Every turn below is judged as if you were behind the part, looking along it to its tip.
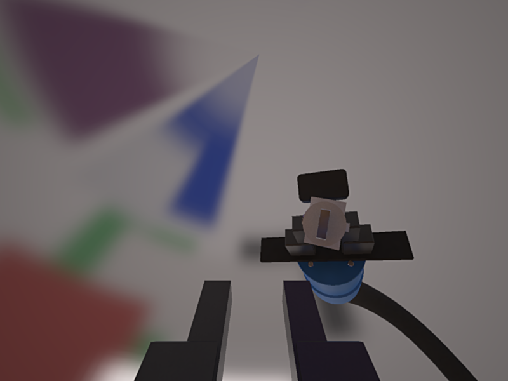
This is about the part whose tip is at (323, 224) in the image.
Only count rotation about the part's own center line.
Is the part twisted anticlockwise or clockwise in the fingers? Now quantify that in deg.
Anticlockwise, 15°
